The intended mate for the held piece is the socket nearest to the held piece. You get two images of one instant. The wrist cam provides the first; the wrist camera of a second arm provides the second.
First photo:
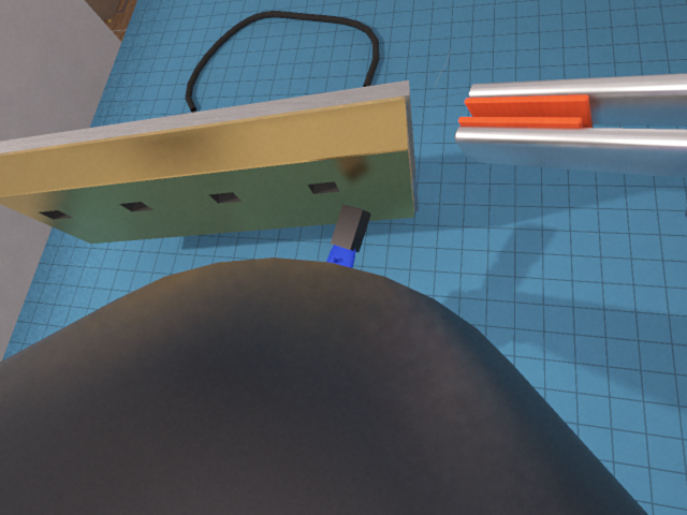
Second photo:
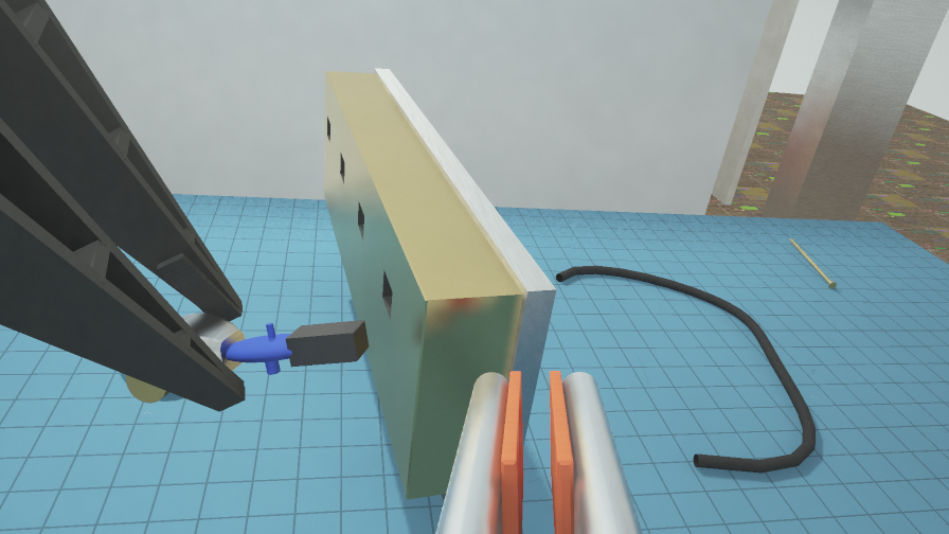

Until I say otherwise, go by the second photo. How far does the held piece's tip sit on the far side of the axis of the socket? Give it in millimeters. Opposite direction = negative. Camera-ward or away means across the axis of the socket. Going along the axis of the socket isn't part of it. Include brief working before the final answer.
The second photo: leading end at (361, 340), socket at (387, 294)
The first photo: leading end at (357, 208), socket at (323, 188)
Let g be the gap along the axis, d the offset away from the second photo's camera, and s the offset downward in the second photo
s ≈ 12.2 mm
In the second photo it looks 7.5 mm out along the axis: 0.98 g + 0.19 d - 0.01 s = 7.5
In the first photo it looks 15.3 mm across the axis (right is positive): -0.65 d + 0.76 s = 15.3
Solving: g = 9.6 mm, d = -9.3 mm
Answer: -9.3
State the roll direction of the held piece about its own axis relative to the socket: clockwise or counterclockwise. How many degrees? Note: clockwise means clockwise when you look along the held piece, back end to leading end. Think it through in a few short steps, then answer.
Across its leading end, its midline runs from (359, 326) to (363, 353)
Matched to the socket, that would run from (357, 328) to (364, 351)
So it's rolled about 18° counterclockwise
Answer: 18° counterclockwise
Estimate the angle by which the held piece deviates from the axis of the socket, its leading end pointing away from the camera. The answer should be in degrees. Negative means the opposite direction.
-27
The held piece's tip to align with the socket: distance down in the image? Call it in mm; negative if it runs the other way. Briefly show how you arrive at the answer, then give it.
Leading end at (361, 340), socket at (387, 294)
Gap along the axis ≈ 9.5 mm
Pushed straight in, it lands at (396, 337)
Its miss has a component of 43.3 px down in the image
Scale that way ≈ 3.55 px/mm
Offset = 43.3 / 3.55 = 12.2 mm
Answer: -12.2
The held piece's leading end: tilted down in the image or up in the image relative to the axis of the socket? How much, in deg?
1° up
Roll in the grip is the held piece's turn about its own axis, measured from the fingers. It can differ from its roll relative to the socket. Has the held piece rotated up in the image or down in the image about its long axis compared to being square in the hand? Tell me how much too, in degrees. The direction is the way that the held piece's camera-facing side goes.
34° up
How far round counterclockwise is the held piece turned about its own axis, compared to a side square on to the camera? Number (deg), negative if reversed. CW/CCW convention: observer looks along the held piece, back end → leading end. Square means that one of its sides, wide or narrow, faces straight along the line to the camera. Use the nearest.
-18
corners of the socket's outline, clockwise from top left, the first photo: (307, 184), (334, 181), (339, 191), (313, 194)
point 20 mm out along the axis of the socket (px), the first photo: (322, 228)
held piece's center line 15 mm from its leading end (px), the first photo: (347, 240)
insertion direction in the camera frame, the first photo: [0.00, -0.95, 0.32]
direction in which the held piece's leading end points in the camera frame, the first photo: [0.30, -0.95, -0.04]
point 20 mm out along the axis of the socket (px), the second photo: (316, 298)
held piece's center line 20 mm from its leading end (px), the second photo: (291, 346)
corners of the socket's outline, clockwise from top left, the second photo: (384, 270), (392, 292), (390, 319), (382, 296)
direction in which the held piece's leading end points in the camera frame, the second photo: [0.98, -0.10, -0.15]
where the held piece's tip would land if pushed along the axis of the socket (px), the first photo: (357, 190)
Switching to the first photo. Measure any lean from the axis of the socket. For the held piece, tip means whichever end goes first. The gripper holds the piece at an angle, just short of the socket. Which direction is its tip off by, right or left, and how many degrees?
Right, 17 degrees
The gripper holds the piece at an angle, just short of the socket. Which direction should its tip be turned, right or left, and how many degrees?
Left, 17 degrees
